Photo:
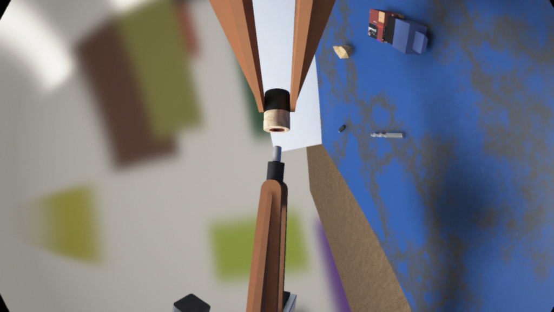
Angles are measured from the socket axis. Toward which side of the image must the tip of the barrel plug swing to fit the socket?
Left
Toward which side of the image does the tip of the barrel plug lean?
Right
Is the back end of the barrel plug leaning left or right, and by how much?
Left, 5°
